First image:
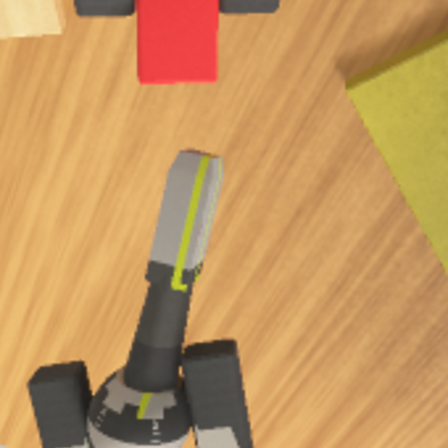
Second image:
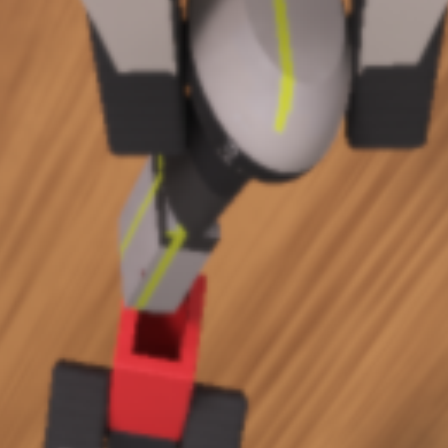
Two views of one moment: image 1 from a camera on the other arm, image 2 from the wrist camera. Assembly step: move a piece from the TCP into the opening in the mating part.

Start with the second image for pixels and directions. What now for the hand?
Tilt the piece's tail end 13° left, pivoting on its tip. Roll it 12° clockwise, as seen from its tail end. Shift the piece 3.6 mm right and 1.0 mm away from the camera. Then push it straight in.

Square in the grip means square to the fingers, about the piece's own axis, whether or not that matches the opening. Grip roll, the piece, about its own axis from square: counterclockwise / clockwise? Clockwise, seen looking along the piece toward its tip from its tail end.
Counterclockwise
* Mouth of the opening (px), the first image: (176,82)
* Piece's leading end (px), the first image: (201,153)
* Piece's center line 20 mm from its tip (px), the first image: (171,283)
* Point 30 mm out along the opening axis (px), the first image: (178,286)
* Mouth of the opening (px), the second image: (161,318)
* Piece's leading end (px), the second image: (140,277)
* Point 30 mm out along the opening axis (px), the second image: (185,171)
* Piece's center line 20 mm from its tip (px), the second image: (192,183)
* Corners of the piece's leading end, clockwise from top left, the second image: (118,242), (155,247), (161,312), (124,307)
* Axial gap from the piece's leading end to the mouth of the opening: 9.9 mm
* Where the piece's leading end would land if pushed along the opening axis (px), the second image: (134,320)
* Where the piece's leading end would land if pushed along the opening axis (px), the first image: (201,82)

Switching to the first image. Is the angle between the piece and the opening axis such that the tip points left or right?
Right
